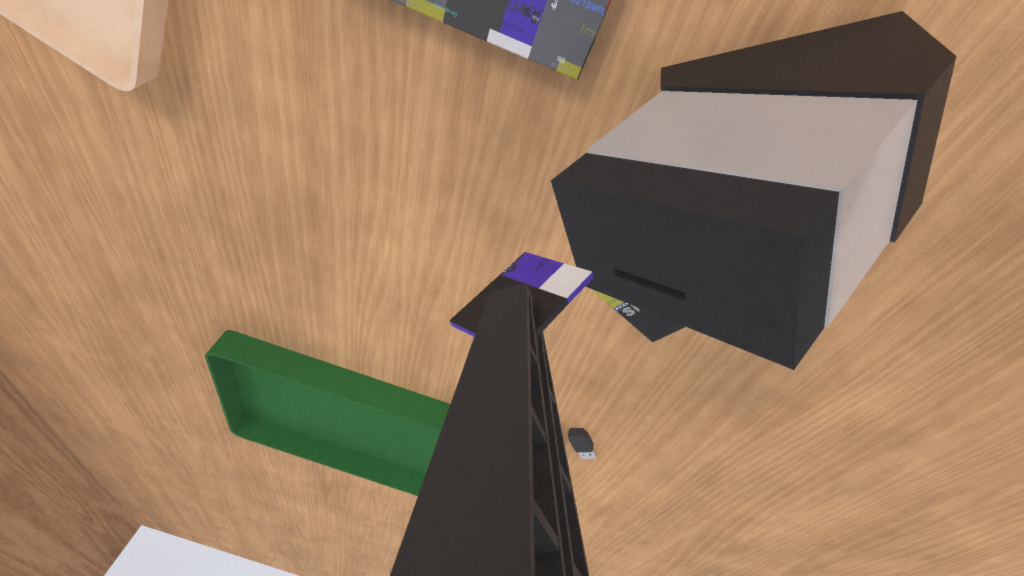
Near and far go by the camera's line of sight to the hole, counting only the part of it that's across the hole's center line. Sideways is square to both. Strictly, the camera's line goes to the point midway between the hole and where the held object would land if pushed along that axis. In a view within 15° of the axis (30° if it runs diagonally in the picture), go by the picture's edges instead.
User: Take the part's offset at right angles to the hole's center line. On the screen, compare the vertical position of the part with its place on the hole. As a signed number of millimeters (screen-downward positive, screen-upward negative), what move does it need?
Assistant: +21.9 mm
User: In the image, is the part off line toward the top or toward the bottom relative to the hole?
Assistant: Toward the top
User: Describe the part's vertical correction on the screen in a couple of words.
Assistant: Move it down
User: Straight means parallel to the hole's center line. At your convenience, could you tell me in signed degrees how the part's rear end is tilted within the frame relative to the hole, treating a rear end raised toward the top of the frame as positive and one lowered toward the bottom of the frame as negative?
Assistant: -3°
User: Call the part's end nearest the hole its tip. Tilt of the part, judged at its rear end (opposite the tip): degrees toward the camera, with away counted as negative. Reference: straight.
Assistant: 5°
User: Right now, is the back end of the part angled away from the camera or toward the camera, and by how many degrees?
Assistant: Toward the camera, 5 degrees
